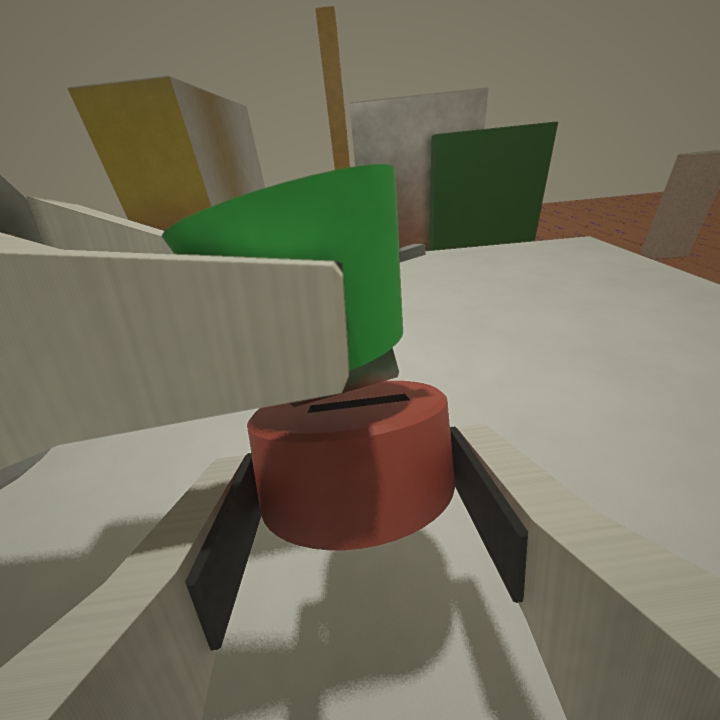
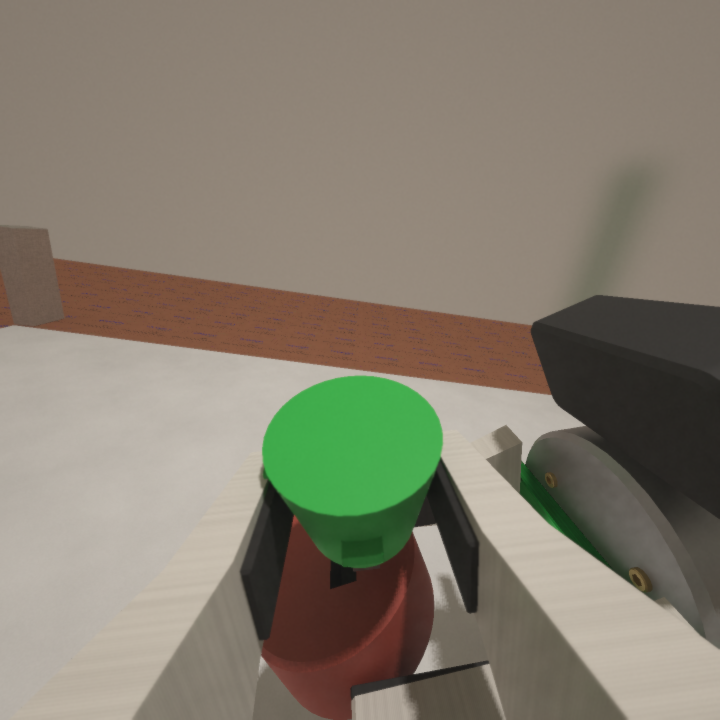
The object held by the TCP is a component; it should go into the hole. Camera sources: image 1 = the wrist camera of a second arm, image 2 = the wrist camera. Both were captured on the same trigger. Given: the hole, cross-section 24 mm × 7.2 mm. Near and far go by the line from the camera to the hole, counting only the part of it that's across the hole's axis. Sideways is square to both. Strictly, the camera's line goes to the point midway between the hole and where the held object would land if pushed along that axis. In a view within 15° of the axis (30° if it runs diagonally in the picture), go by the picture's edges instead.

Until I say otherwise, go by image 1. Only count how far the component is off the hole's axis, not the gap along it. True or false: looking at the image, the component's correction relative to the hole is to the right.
True
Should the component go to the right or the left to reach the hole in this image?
The right
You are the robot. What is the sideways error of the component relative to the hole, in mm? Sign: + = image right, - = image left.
-2.4 mm
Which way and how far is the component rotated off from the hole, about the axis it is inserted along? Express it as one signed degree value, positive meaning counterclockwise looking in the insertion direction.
-2°
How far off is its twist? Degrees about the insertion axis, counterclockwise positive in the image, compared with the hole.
-2
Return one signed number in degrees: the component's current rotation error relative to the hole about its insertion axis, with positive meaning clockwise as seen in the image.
2
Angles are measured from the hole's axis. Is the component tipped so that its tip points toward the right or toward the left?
Its tip points toward the right.
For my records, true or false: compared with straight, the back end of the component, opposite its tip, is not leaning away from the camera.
True
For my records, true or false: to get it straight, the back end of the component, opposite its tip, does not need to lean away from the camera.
False
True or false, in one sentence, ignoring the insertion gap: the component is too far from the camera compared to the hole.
False, it is not too far from the camera.
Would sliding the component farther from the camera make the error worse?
No
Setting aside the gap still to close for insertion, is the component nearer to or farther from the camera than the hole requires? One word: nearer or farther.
nearer
